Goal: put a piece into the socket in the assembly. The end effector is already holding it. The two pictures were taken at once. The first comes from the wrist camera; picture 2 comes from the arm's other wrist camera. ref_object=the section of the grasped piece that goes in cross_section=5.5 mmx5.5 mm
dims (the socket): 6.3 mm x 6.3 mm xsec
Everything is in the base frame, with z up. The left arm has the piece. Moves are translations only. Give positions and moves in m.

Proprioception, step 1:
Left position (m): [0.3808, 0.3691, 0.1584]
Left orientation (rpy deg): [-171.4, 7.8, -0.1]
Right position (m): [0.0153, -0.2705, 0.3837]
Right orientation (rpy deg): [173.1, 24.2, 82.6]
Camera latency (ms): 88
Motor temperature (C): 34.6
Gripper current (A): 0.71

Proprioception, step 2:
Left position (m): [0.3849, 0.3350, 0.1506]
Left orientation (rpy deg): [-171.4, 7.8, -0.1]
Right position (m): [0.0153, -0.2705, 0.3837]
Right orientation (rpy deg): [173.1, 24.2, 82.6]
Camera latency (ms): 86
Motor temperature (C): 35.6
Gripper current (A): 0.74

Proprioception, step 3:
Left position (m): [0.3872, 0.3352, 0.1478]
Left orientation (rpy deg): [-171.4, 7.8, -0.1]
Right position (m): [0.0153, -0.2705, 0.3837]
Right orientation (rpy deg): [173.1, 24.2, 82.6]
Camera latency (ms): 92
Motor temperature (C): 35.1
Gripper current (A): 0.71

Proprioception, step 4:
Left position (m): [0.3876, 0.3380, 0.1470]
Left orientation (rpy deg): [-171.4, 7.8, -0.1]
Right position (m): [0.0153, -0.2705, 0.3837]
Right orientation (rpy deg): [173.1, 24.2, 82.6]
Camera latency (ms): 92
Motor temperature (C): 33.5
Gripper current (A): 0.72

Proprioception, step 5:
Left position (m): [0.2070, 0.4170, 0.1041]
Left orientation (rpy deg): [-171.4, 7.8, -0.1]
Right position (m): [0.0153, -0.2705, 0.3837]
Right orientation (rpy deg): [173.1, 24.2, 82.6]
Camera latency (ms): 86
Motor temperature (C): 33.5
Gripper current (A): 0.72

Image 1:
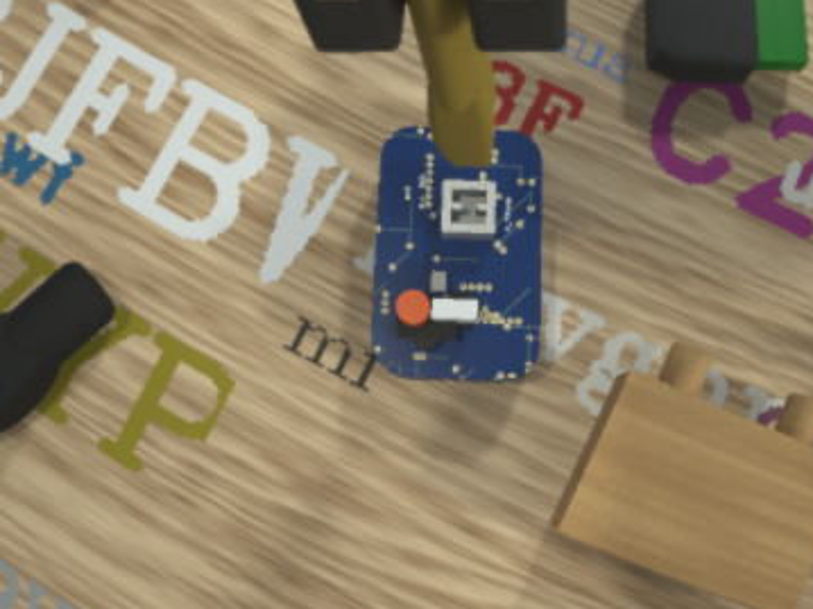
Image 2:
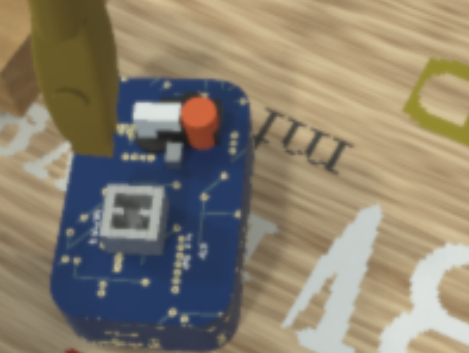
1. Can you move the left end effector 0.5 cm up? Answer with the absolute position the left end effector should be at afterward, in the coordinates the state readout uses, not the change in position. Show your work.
Now at [0.2070, 0.4170, 0.1041]
Move by [0.0000, 0.0000, 0.0050]
x: 0.2070 + 0.0000 = 0.2070
y: 0.4170 + 0.0000 = 0.4170
z: 0.1041 + 0.0050 = 0.1091
So: [0.2070, 0.4170, 0.1091]
